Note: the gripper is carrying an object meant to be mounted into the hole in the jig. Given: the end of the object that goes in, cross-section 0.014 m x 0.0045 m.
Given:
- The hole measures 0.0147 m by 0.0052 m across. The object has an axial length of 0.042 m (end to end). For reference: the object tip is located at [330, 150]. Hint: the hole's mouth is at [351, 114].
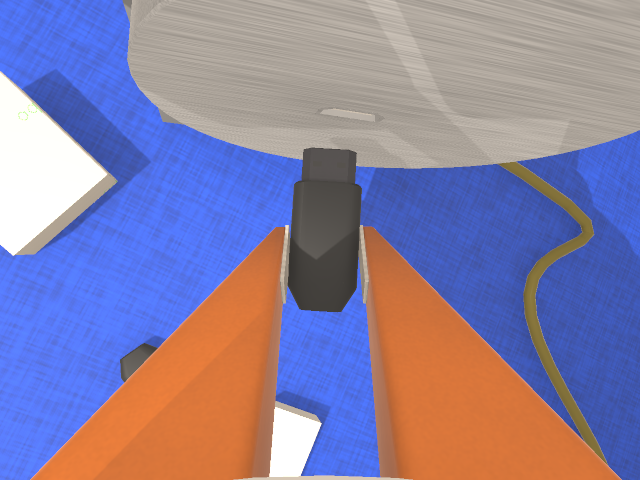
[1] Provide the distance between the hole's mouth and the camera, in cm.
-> 10.9 cm
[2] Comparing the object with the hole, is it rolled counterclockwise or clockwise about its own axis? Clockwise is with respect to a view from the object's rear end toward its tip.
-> Counterclockwise
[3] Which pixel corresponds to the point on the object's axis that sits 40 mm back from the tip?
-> [320, 304]
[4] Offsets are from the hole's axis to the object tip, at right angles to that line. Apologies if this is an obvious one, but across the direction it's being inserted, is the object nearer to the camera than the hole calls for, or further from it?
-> further
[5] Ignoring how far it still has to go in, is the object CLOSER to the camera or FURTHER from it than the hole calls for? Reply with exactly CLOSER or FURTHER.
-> FURTHER
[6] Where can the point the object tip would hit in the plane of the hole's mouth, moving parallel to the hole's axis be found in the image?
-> [331, 122]
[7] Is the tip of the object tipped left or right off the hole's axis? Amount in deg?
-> 0°
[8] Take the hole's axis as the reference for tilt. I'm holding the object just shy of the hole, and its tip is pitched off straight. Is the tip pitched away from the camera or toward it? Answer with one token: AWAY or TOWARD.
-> AWAY
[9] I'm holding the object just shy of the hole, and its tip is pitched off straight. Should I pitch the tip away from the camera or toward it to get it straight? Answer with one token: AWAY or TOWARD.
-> TOWARD
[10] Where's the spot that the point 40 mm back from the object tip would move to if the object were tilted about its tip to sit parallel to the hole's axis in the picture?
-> [320, 303]
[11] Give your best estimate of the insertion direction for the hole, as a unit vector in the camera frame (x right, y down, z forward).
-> [0.06, -1.00, 0.04]
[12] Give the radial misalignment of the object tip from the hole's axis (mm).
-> 8.3 mm
